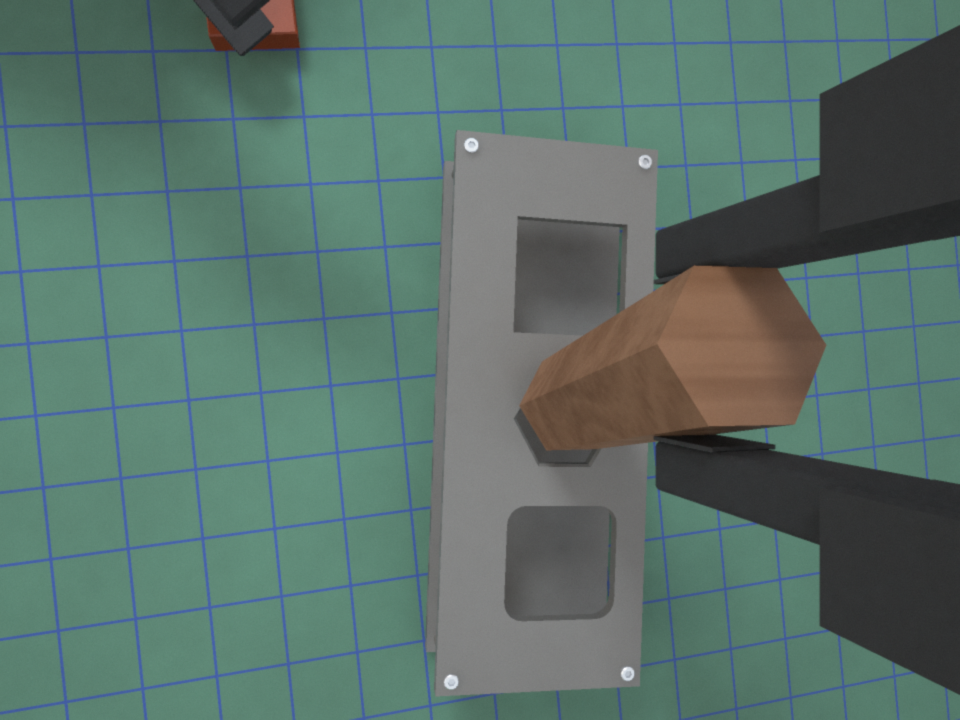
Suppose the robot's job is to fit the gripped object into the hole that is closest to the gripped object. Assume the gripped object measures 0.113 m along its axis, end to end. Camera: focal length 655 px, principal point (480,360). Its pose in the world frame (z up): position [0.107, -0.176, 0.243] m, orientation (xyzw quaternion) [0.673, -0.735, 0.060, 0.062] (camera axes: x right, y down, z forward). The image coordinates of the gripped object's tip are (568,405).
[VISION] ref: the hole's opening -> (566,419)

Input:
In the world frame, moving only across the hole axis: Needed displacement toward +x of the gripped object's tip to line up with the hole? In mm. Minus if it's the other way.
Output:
-6
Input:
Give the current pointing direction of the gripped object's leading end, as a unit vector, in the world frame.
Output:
[-0.17, 0.03, -0.99]
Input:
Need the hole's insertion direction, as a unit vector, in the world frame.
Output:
[0.00, 0.00, -1.00]
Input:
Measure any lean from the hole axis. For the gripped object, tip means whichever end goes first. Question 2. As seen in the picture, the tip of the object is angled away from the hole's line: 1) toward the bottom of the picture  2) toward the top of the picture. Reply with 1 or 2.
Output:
1
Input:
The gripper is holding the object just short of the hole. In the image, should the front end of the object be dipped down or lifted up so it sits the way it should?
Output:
up
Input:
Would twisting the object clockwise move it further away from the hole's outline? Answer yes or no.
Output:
No
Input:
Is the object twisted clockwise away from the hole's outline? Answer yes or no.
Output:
No
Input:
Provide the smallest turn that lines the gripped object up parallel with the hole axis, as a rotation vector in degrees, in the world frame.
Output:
[-2, -10, 0]
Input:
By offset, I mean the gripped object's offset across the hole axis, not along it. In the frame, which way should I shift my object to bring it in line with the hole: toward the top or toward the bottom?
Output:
bottom
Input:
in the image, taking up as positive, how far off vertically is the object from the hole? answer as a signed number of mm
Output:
+6 mm
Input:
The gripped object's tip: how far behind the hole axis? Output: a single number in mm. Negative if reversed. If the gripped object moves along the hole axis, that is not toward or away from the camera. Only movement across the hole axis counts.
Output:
-2
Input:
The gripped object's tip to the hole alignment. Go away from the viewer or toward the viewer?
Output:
Away
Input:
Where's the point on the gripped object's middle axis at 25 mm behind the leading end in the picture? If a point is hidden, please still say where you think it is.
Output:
(592,396)
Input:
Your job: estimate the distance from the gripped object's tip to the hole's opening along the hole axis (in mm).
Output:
5
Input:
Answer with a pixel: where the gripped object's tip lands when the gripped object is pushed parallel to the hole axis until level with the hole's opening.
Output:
(565,404)
